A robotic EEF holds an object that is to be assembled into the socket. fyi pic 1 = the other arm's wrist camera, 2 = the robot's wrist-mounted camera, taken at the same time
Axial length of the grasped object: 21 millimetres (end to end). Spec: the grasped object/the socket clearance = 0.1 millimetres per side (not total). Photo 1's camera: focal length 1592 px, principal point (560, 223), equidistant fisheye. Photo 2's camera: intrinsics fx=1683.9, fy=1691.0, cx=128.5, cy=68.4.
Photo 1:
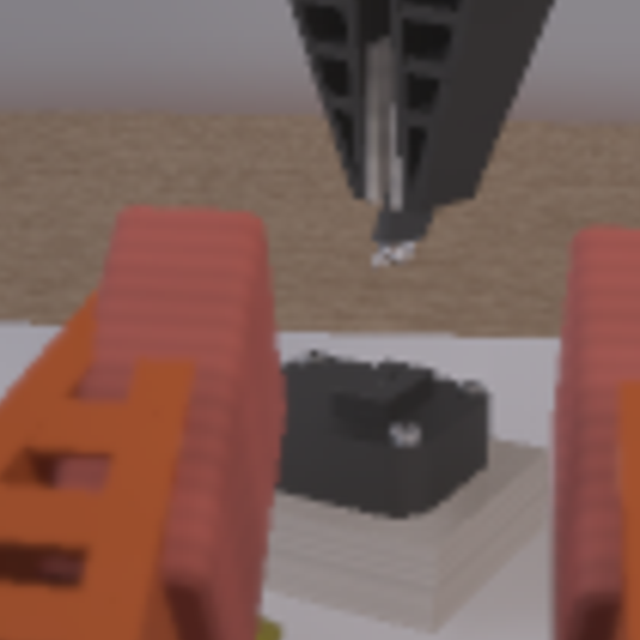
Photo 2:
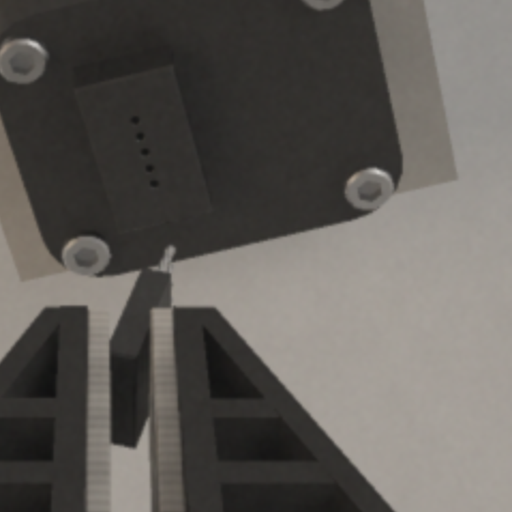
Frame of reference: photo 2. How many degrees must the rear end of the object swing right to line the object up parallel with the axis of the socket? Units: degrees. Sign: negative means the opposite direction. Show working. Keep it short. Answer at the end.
Tip at (169, 282)
20 mm back along its center line: (123, 393)
If it were straight, that would be at (180, 390)
The difference has a component of 56.6 px left
At about 9.08 px/mm, that's 56.6 / 9.08 = 6.2 mm
Its rear end leans asin(6.2 / 20) = 18° that way, so its tip points right
Answer: +18
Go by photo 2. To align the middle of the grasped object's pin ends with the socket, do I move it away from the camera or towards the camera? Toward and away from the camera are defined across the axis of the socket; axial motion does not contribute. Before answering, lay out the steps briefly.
Photo 2: tip at (169, 282), socket at (145, 153)
Photo 1: tip at (390, 264), socket at (386, 378)
Let g be the gap along the axis, d the offset away from photo 2's camera, and s the offset to the right in photo 2
s ≈ 1.7 mm
In photo 2 it looks 15.7 mm out along the axis: 0.52 g + 0.85 d - 0.01 s = 15.7
In photo 1 it looks 24.7 mm out along the axis: 0.94 g + 0.27 d + 0.21 s = 24.7
Solving: g = 25.0 mm, d = 3.2 mm
Answer: Towards
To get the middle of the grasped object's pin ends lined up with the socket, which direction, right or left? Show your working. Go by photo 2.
Tip at (169, 282), socket at (145, 153)
Gap along the axis ≈ 25.0 mm
Pushed straight in, it lands at (159, 172)
Its miss has a component of 12.7 px right
Scale that way ≈ 7.53 px/mm
Offset = 12.7 / 7.53 = 1.7 mm
Answer: Left
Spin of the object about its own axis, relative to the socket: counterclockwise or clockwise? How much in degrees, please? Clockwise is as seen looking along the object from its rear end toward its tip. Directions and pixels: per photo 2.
Clockwise, 15°
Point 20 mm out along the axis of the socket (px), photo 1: (386, 291)
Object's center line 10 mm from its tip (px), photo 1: (403, 223)
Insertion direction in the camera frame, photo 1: [-0.04, 0.97, 0.25]
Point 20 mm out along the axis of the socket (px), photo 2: (152, 238)
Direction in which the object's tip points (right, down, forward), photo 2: [0.28, -0.51, 0.82]
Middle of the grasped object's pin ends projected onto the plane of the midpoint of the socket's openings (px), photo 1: (388, 373)
